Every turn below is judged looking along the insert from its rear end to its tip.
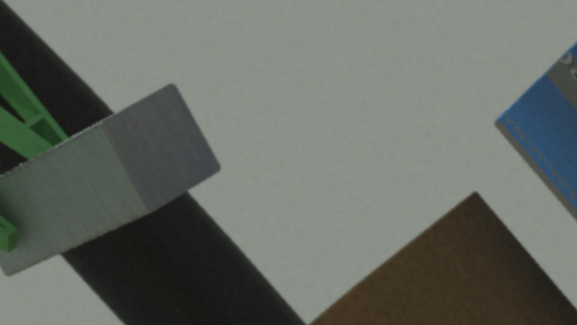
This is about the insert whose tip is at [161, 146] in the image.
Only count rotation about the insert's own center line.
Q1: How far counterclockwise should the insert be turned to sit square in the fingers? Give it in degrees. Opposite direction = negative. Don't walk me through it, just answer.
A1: -4
